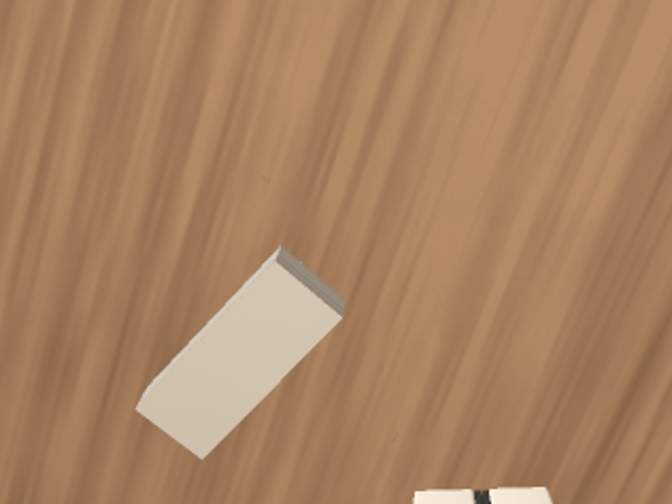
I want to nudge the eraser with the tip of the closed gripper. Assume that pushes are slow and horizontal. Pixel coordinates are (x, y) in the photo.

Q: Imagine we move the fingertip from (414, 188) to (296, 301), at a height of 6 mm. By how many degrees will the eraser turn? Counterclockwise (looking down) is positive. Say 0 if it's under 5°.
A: 0
